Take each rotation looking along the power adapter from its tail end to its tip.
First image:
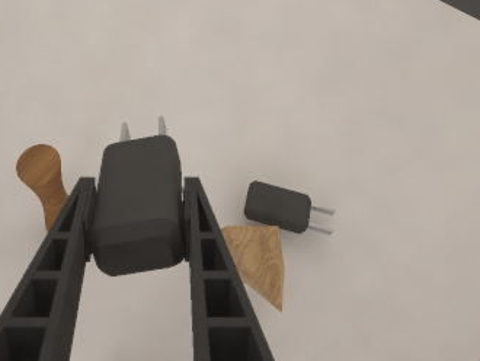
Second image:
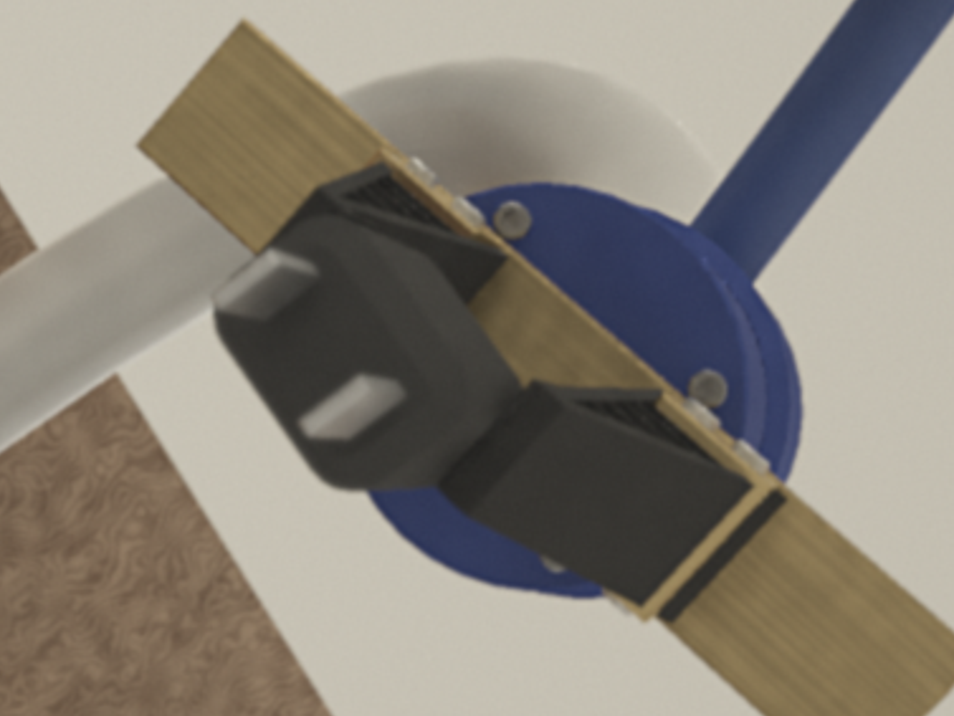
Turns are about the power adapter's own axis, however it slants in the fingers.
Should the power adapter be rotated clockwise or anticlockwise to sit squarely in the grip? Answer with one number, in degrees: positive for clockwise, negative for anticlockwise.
12
